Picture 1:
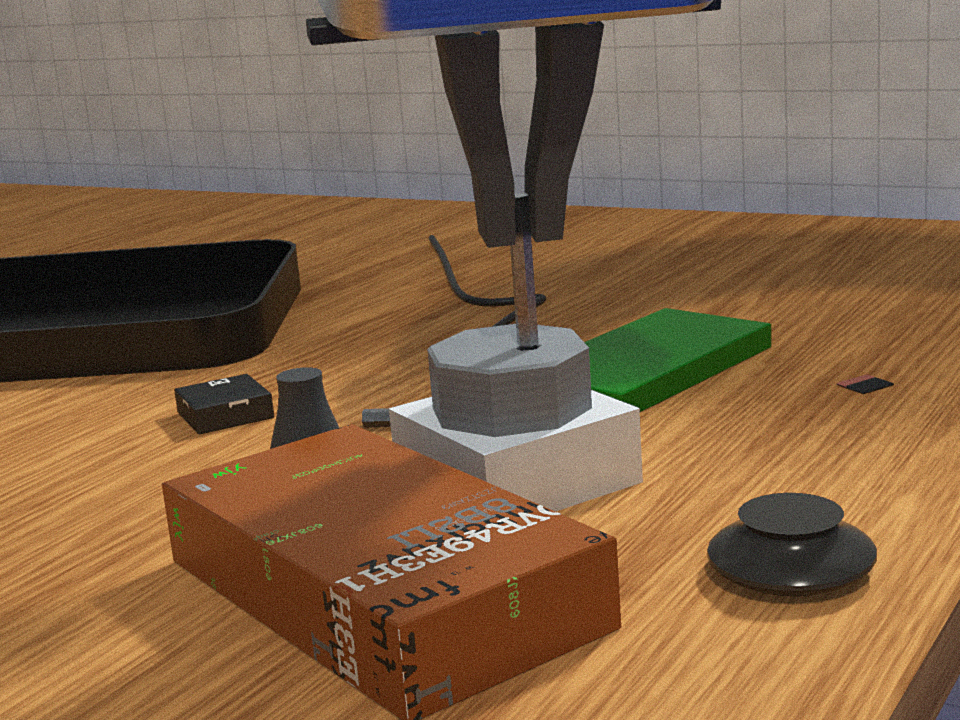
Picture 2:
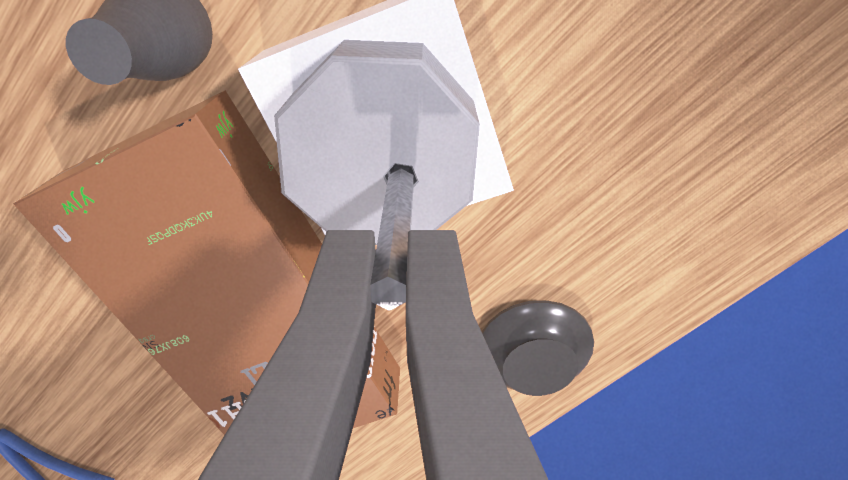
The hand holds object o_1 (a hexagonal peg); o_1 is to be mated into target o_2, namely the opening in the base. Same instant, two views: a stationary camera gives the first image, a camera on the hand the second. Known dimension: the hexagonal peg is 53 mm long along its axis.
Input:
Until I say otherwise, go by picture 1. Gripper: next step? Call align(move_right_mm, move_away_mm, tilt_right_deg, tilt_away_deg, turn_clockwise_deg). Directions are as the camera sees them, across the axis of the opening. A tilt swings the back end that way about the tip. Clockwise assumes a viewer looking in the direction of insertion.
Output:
align(-0.2, 0.3, 0, 0, -20)
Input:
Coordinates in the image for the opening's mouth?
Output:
(527, 346)
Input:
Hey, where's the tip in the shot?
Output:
(528, 343)
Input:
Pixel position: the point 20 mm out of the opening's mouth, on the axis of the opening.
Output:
(523, 291)
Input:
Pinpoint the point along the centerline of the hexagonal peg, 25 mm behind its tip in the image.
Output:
(523, 274)
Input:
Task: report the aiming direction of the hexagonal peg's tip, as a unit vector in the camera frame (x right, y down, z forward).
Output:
[0.08, 0.95, 0.30]
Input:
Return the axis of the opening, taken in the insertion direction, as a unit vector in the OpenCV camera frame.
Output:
[0.08, 0.95, 0.30]
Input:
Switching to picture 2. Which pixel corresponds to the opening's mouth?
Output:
(400, 178)
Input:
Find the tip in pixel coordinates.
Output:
(401, 181)
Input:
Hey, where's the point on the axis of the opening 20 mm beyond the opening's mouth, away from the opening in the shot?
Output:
(397, 211)
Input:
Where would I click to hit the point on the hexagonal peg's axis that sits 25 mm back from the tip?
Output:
(396, 224)
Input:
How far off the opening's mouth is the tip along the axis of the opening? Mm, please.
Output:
1.2 mm
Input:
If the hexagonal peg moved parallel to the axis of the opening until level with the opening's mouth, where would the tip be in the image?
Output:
(401, 179)
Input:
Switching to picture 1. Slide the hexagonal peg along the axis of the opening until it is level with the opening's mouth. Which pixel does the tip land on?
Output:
(528, 346)
